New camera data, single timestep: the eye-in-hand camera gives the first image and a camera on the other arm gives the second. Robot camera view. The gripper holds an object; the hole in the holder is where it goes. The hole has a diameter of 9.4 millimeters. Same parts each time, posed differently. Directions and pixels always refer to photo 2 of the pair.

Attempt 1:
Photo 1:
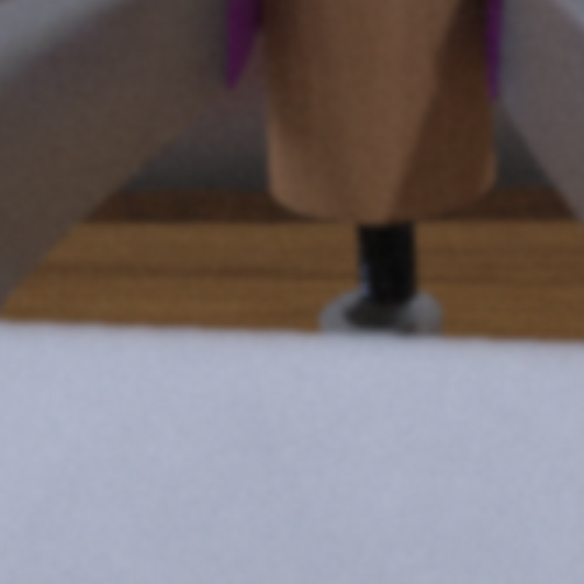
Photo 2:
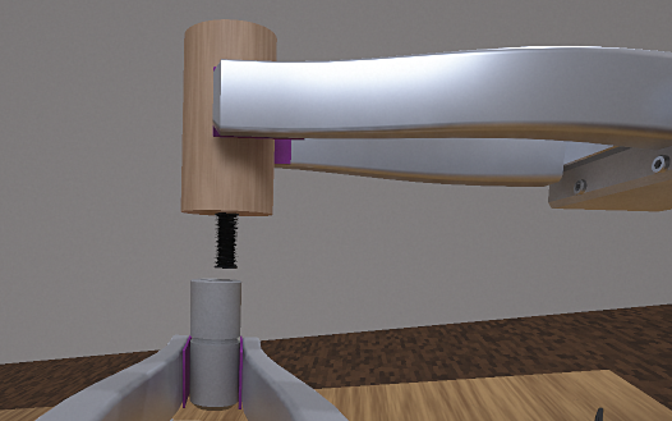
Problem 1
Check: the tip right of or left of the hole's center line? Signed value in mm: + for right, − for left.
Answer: 3
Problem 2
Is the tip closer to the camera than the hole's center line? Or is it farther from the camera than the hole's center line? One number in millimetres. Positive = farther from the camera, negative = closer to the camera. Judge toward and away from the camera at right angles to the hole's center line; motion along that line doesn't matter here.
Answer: 1
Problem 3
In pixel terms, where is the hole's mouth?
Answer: (216, 280)

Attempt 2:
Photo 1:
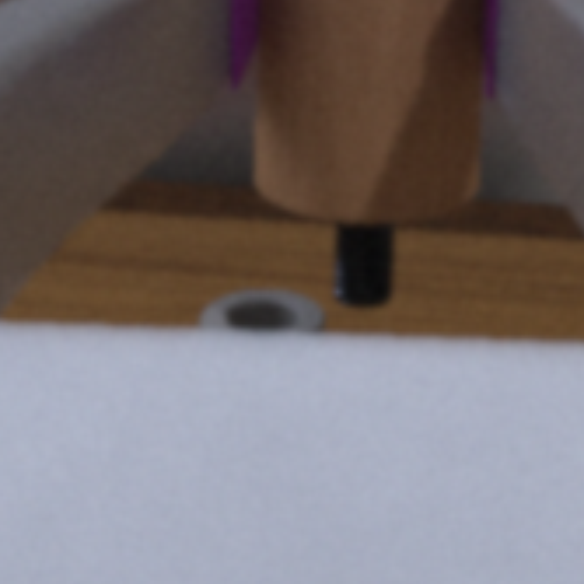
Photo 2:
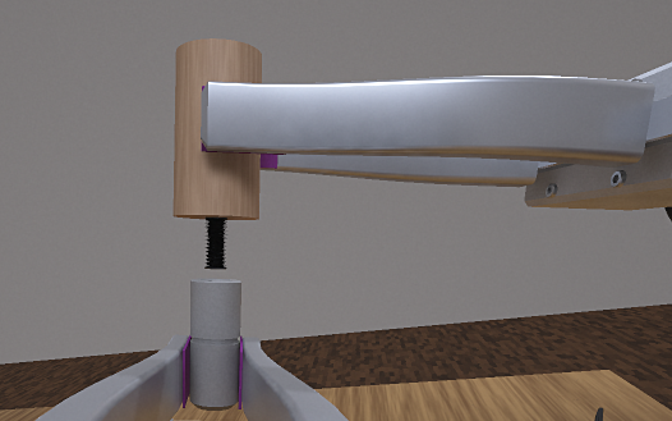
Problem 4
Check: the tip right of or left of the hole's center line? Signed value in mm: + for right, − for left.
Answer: 0
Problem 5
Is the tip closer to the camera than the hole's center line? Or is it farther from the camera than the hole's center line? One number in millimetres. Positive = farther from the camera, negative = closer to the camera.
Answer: 13
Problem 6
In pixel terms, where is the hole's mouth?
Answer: (216, 280)

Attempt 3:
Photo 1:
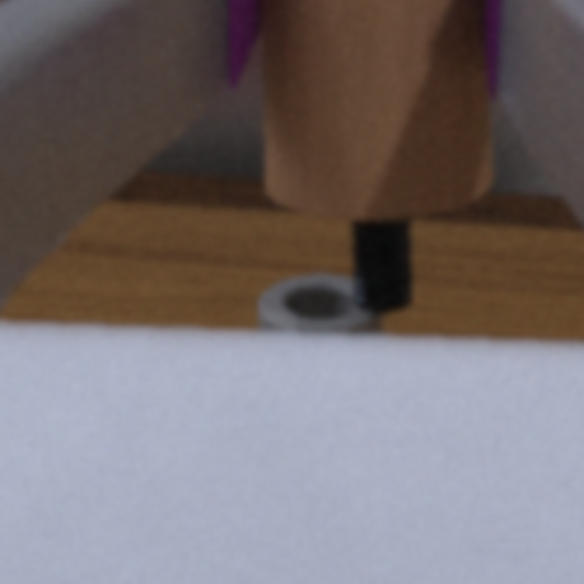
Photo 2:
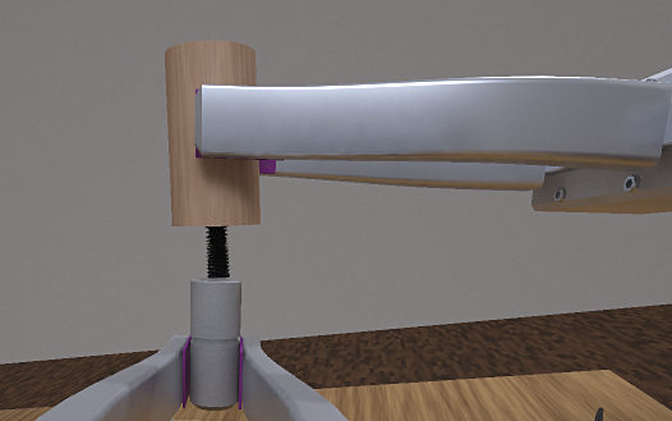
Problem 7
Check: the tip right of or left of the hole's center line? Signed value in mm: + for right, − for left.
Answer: 1
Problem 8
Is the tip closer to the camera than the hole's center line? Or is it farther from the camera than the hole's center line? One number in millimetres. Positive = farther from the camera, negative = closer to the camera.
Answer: 8
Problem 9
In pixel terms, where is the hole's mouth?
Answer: (216, 280)
